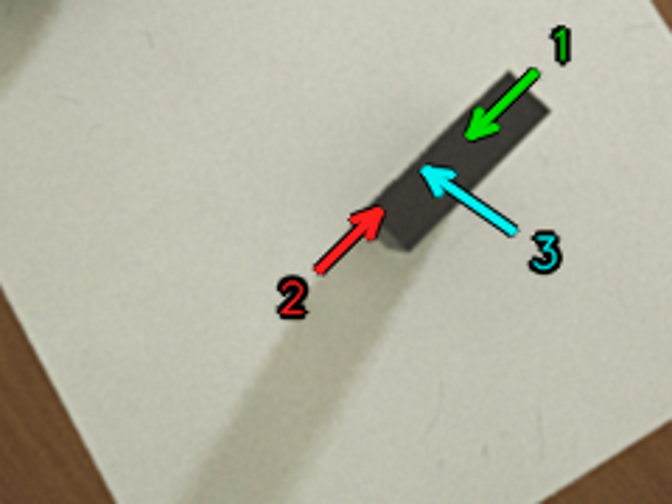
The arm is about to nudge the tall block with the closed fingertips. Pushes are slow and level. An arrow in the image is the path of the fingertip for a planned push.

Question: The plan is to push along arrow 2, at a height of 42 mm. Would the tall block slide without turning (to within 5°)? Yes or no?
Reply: Yes
